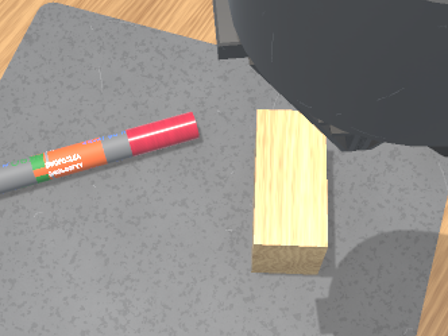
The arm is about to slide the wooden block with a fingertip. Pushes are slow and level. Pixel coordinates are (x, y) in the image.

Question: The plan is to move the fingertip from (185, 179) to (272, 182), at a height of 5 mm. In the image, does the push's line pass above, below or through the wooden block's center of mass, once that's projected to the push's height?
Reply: Above it

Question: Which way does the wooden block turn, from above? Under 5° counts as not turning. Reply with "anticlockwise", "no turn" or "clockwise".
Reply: clockwise
